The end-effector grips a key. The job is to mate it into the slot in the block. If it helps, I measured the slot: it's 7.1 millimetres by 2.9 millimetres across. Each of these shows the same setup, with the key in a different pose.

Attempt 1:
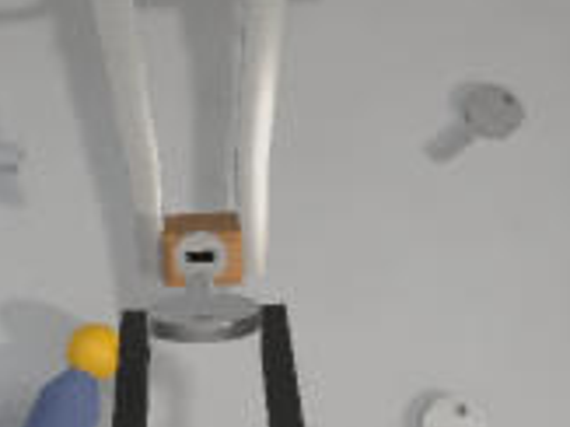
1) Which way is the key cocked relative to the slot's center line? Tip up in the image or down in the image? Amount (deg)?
0°
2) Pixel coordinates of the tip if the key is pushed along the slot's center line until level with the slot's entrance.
[200, 257]

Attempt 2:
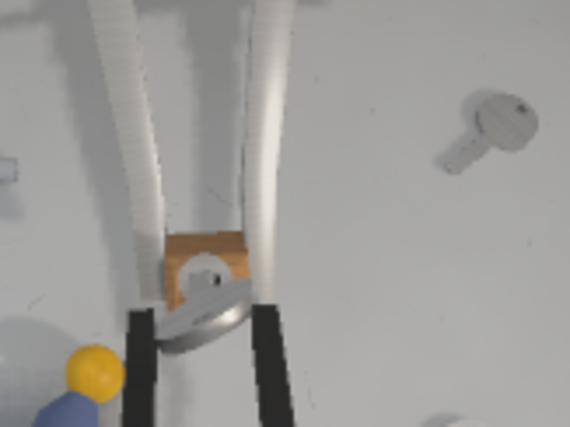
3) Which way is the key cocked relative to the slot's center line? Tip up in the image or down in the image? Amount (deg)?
0°
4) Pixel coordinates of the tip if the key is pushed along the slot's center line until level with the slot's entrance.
[203, 269]

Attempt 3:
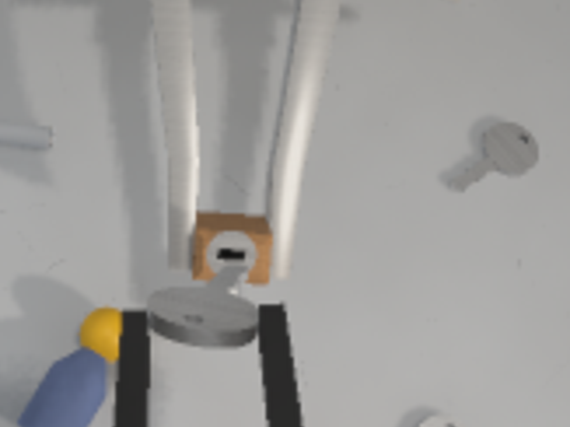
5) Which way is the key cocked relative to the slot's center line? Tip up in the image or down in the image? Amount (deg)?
up, 3°
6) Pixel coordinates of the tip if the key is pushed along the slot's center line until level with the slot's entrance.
[234, 241]

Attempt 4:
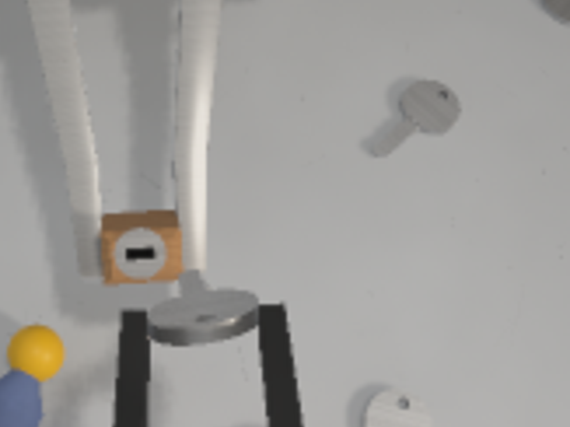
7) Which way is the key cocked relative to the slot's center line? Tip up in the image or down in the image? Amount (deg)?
up, 1°
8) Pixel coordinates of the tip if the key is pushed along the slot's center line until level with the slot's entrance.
[186, 255]

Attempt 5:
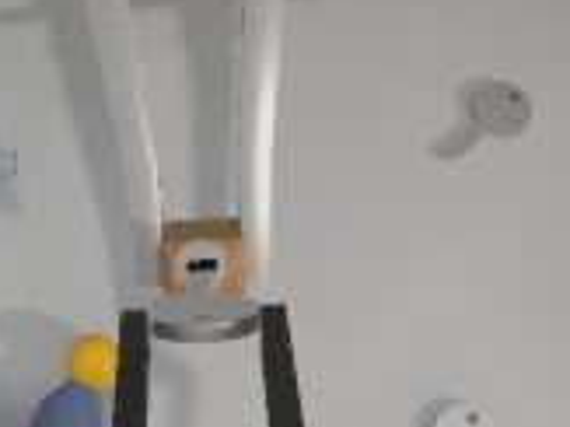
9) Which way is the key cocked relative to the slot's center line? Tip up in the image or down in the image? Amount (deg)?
0°
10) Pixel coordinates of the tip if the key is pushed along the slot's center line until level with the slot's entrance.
[201, 265]

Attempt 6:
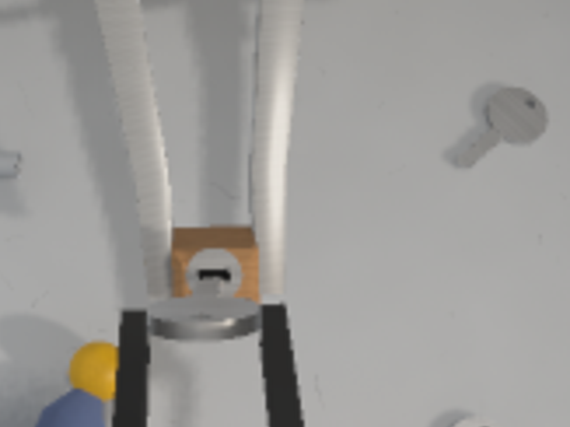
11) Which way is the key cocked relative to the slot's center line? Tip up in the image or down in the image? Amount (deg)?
down, 2°
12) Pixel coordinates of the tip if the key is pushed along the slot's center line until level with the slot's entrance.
[214, 280]

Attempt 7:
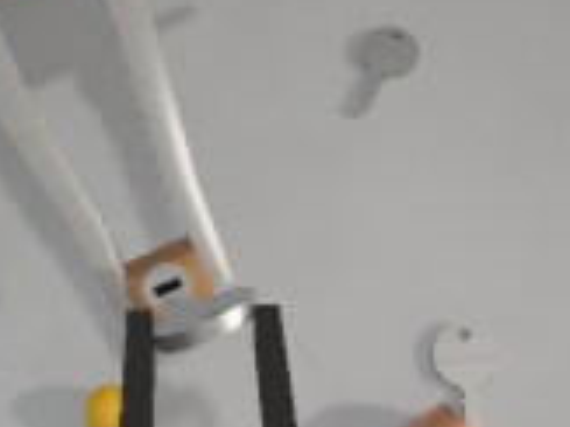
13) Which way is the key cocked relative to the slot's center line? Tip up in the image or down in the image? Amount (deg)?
down, 7°
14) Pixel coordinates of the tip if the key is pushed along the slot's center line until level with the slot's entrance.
[164, 279]

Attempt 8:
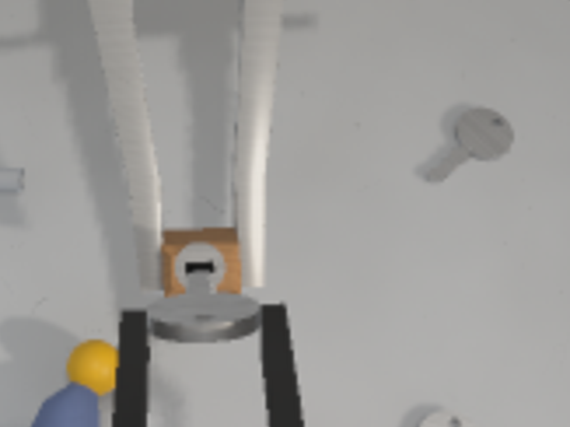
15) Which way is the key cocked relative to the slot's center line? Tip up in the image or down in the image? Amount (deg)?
up, 3°
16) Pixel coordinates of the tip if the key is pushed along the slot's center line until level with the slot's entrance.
[200, 256]
